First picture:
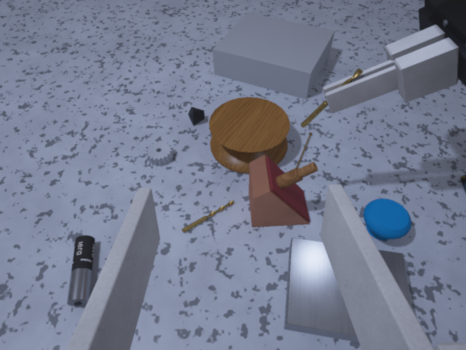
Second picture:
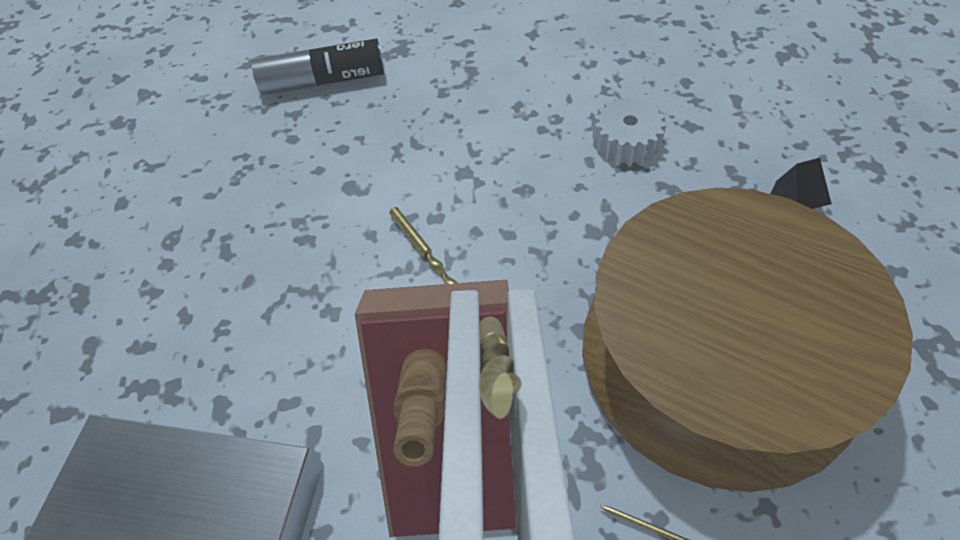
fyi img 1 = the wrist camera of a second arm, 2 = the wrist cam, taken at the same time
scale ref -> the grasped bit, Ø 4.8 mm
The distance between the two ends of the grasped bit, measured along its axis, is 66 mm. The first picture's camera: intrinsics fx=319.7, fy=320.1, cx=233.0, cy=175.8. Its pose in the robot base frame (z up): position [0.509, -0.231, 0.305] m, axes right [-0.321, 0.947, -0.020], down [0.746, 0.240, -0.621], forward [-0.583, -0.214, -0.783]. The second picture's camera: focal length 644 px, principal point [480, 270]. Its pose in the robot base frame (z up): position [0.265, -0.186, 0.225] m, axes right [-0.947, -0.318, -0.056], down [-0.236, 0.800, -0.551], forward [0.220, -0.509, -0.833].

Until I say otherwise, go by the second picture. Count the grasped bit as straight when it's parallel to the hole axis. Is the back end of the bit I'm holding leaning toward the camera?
Yes.
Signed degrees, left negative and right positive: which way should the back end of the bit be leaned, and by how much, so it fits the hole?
+2°
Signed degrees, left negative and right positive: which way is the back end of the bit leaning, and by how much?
-2°
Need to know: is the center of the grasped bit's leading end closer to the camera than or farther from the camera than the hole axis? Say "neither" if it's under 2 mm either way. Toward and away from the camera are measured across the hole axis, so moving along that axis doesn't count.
closer
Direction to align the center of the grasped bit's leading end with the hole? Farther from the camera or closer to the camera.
farther
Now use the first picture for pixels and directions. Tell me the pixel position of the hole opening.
[315, 166]
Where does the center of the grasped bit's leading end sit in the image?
[302, 126]
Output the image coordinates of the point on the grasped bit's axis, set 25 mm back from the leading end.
[322, 106]
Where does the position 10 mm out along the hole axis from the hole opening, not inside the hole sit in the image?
[325, 161]
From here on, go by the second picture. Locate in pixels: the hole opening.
[413, 451]
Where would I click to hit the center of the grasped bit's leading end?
[489, 328]
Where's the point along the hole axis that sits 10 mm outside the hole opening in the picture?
[409, 478]
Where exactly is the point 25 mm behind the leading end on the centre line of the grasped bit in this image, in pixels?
[492, 344]
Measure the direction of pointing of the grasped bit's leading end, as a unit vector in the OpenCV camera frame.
[0.00, -0.02, 1.00]
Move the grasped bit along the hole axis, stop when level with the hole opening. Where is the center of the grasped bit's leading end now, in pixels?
[489, 312]
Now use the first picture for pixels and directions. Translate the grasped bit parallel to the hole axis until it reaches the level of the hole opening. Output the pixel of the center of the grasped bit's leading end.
[294, 130]
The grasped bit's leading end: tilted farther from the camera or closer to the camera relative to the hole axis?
farther
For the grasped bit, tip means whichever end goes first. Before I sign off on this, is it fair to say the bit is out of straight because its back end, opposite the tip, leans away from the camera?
No
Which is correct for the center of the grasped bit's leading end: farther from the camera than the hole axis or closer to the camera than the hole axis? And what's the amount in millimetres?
11 mm closer
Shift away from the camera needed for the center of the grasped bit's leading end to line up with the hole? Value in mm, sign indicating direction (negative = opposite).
11
